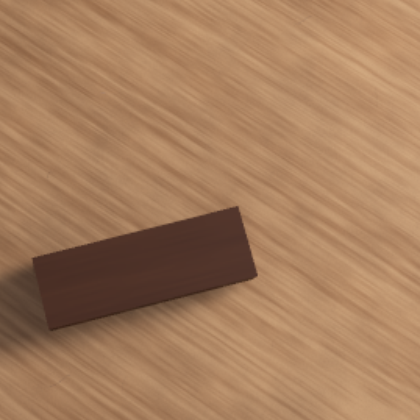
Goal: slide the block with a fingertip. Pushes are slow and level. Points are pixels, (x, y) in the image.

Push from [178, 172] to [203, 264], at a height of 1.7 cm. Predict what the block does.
It slides, and turns clockwise by about 30° (seen from above).
